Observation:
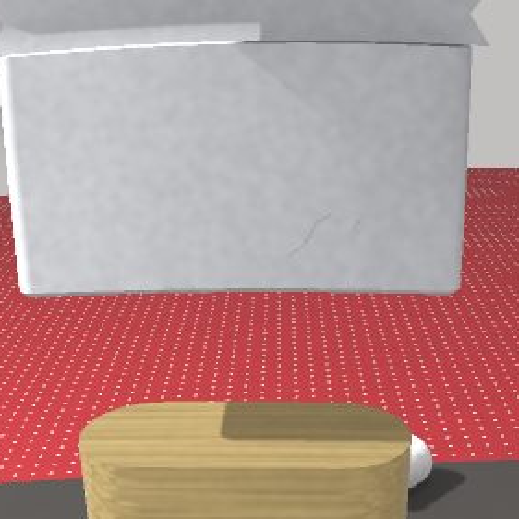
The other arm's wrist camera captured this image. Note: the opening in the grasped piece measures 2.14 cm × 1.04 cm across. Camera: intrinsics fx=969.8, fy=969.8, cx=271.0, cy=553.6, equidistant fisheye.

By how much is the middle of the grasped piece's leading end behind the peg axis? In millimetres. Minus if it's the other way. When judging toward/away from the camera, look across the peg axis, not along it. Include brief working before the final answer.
Leading end at [243, 259], peg at [244, 432]
Gap along the axis ≈ 9.1 mm
Pushed straight on, it lands at [247, 398]
Its miss has a component of 34.4 px away from the viewer
Scale that way ≈ 6.85 px/mm
Offset = 34.4 / 6.85 = 5.0 mm
Final answer: 5.0
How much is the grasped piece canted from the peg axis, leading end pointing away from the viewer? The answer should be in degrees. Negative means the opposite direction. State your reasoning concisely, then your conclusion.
If it were straight, the grasped piece would be seen about 74° from end-on
It's seen about 74° from end-on
Its tail end leans 74 - 74 = 0°
Final answer: 0
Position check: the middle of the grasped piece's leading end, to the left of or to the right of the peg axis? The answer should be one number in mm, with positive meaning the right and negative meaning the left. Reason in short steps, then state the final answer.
Leading end at [243, 259], peg at [244, 432]
Gap along the axis ≈ 9.1 mm
Pushed straight on, it lands at [247, 398]
Its miss has a component of 4.2 px to the right
Scale that way ≈ 16.32 px/mm
Offset = 4.2 / 16.32 = 0.3 mm
Final answer: 0.3
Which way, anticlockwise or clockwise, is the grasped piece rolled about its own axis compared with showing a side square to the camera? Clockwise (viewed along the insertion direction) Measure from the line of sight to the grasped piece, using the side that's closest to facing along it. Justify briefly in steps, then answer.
Across its leading end, its midline runs from [46, 265] to [446, 262]
Square to the camera, that would run from [43, 269] to [444, 258]
So it's rolled about 4° clockwise
Final answer: clockwise
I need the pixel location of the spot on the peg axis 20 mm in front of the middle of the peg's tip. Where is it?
[235, 89]
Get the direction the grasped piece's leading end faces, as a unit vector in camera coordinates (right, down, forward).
[0.01, 0.84, 0.55]
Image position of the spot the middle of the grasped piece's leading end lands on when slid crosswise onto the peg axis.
[240, 284]
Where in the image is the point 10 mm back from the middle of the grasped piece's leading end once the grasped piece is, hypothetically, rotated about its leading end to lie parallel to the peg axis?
[239, 95]
